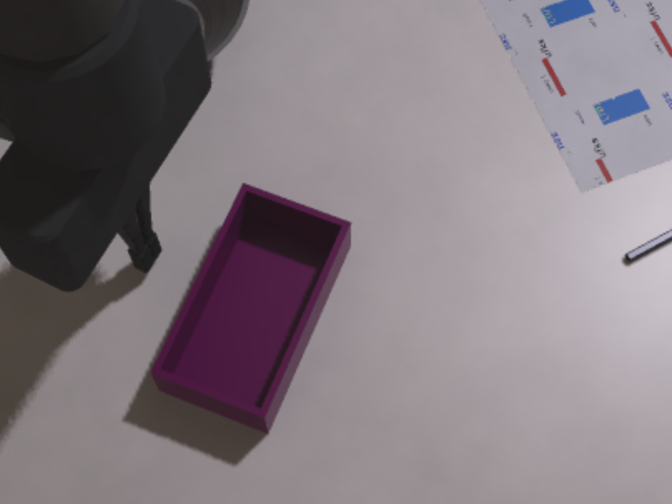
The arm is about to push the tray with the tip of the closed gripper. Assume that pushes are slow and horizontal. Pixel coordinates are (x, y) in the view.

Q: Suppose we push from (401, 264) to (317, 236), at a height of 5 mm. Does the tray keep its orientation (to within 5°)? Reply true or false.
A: false
